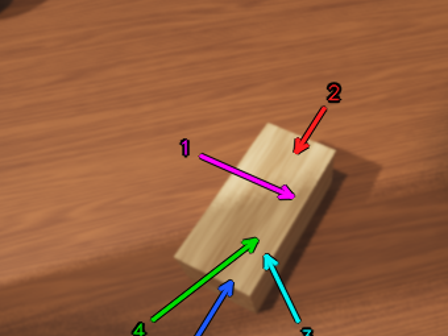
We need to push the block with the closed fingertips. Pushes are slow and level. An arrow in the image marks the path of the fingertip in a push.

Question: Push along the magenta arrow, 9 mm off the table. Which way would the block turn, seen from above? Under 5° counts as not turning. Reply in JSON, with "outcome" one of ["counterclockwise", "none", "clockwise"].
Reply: {"outcome": "clockwise"}
